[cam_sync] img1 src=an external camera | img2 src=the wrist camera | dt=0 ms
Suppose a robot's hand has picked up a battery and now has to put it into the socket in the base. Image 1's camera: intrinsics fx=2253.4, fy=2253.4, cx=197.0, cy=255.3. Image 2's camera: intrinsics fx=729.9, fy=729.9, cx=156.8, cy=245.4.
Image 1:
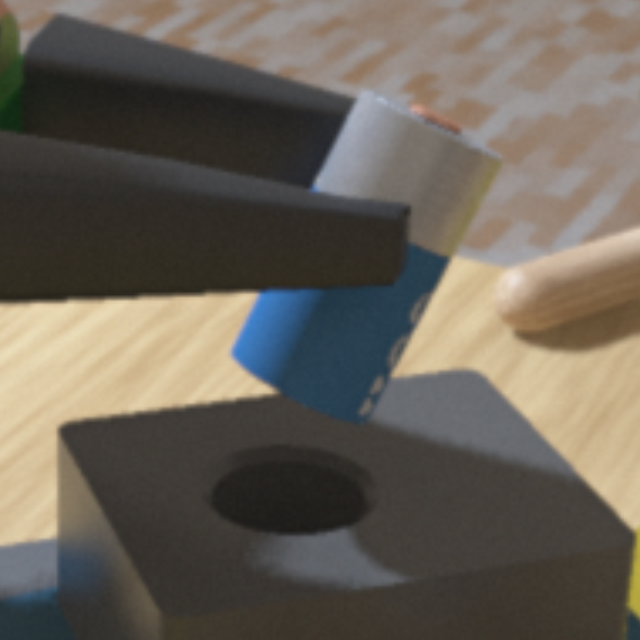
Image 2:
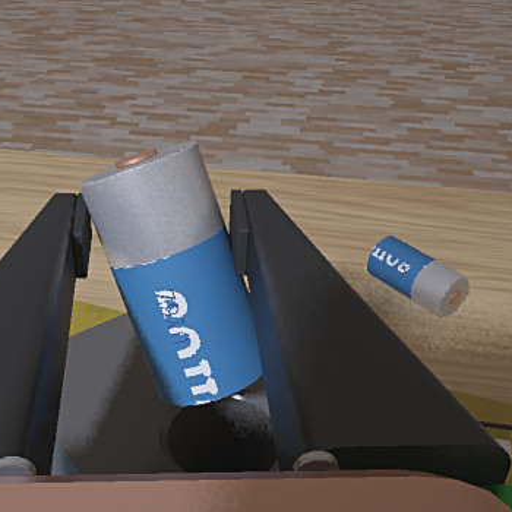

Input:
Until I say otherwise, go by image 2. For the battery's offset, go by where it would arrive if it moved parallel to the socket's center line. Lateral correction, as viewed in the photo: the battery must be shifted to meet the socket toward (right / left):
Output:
Right
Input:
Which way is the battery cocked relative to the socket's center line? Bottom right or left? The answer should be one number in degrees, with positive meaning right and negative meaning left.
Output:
20.8
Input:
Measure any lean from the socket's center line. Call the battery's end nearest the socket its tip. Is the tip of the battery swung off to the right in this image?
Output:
Yes.
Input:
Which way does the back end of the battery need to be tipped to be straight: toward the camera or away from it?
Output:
The back end needs to be tipped toward the camera.
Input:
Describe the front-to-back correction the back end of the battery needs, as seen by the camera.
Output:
Leaning toward the camera
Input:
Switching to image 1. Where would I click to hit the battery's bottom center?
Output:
(298, 387)
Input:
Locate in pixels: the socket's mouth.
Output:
(289, 488)
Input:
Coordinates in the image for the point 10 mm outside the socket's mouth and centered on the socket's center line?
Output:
(291, 437)
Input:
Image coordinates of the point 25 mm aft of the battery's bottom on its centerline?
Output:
(365, 256)
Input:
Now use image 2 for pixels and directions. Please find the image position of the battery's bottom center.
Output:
(214, 375)
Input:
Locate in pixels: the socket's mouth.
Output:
(223, 432)
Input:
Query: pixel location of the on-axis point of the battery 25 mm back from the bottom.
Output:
(177, 272)
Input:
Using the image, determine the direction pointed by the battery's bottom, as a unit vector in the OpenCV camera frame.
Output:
[0.34, 0.92, 0.20]
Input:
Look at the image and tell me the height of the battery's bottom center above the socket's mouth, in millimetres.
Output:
18.2
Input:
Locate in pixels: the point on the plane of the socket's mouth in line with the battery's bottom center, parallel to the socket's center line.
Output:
(212, 432)
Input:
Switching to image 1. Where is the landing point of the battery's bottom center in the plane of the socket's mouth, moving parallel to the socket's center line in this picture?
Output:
(293, 481)
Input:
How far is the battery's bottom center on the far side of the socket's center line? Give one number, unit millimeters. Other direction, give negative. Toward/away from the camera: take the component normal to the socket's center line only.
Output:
2.5
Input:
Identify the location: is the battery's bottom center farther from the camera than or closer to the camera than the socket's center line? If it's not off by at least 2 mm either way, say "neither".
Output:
farther
